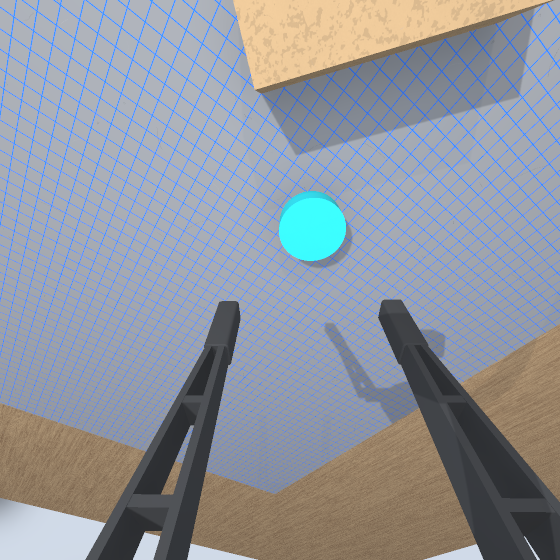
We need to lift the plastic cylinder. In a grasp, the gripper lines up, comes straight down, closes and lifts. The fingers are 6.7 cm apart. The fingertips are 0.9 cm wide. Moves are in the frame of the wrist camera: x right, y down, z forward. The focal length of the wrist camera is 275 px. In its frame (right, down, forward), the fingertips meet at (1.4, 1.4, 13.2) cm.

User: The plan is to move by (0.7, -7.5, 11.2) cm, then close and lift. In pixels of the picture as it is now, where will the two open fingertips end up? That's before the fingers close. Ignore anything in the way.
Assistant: (265, 212) and (341, 211)

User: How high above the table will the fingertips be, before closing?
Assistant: 0.5 cm

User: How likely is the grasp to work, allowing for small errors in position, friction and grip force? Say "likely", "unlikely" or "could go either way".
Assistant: could go either way
